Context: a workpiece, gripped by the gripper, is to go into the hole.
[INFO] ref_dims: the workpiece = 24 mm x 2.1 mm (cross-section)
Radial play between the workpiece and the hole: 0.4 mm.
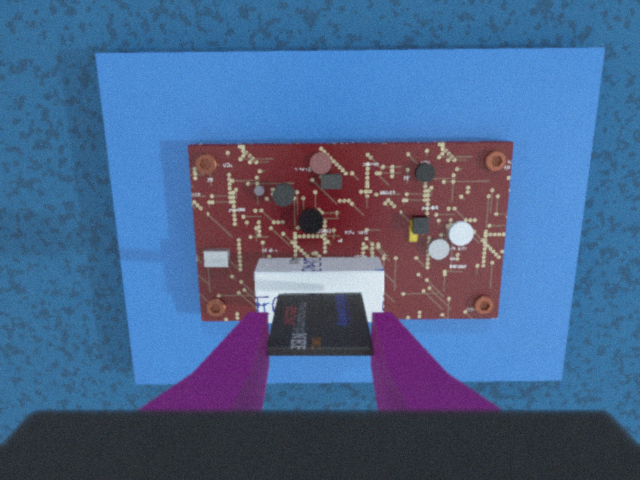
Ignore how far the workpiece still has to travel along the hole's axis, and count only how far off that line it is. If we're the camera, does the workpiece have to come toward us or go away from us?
away from us
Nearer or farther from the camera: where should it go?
farther
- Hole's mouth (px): (319, 297)
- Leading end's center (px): (320, 298)
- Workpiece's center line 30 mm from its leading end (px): (320, 348)
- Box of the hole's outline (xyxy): [277, 292, 361, 302]
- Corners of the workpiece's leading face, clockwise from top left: (277, 294), (362, 294), (362, 301), (277, 301)
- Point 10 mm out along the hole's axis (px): (319, 311)
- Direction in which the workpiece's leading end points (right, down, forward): [0.00, -0.27, 0.96]
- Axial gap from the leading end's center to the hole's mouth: 6.4 mm
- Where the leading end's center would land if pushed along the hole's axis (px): (320, 290)
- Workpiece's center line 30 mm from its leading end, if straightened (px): (320, 348)
